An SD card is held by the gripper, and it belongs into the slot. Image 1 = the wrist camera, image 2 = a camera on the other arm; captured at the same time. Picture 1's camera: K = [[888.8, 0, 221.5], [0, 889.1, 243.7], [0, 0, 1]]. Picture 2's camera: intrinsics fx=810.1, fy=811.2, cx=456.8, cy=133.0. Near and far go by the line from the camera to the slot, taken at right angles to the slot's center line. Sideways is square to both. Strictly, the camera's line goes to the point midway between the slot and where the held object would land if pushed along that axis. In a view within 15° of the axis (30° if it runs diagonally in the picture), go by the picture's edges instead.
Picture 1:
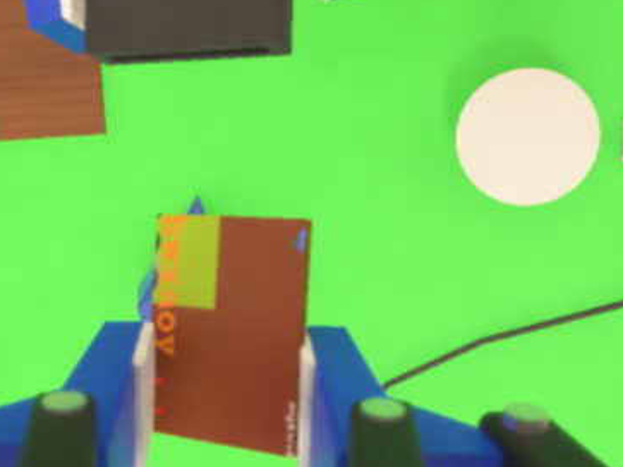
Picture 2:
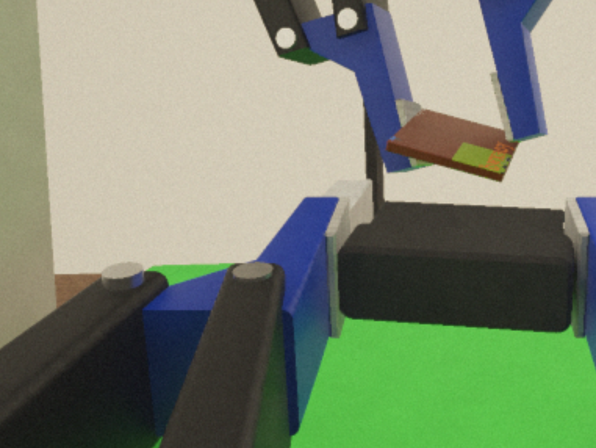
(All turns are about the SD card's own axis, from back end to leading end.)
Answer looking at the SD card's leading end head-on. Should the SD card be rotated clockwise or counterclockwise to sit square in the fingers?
counterclockwise
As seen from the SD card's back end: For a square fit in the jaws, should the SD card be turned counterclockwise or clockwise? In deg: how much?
clockwise, 30°
